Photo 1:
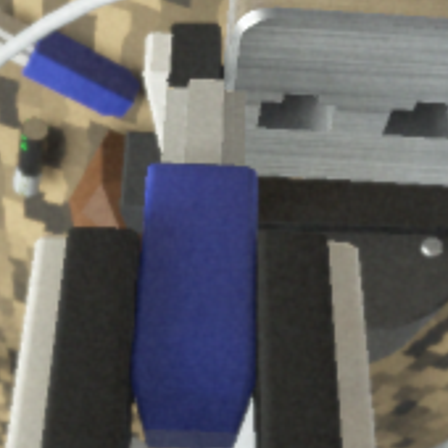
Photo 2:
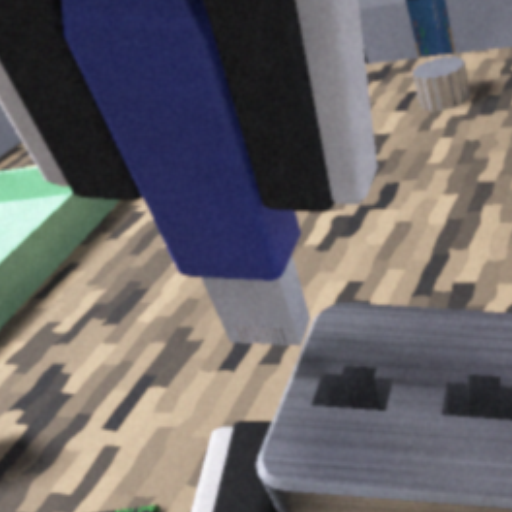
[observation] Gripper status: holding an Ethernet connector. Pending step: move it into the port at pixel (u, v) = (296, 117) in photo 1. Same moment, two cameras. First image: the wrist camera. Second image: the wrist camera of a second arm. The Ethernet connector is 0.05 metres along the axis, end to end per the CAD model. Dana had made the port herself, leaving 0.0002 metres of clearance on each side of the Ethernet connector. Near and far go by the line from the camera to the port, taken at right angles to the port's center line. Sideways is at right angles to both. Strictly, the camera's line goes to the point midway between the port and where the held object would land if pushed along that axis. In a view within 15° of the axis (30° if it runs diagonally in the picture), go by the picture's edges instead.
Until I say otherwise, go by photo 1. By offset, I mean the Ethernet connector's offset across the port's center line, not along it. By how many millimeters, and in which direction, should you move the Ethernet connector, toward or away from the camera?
9.5 mm away from the camera
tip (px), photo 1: (205, 102)
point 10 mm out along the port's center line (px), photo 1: (297, 168)
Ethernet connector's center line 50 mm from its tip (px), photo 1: (190, 437)
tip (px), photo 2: (271, 331)
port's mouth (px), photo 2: (353, 391)
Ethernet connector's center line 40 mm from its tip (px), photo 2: (173, 65)
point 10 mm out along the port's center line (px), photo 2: (342, 347)
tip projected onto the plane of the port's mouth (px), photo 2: (278, 350)
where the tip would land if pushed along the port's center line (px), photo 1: (206, 79)
